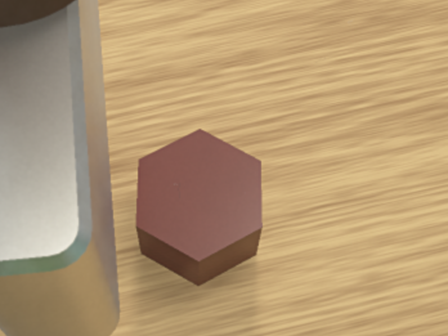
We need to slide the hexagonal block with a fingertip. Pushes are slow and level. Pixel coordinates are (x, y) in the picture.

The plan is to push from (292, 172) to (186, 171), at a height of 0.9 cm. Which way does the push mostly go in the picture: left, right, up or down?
left

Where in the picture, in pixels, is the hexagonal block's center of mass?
(199, 208)

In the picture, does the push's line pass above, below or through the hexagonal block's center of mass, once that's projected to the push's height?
Above it

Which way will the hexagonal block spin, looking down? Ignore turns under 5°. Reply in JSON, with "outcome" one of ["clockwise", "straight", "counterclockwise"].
{"outcome": "counterclockwise"}
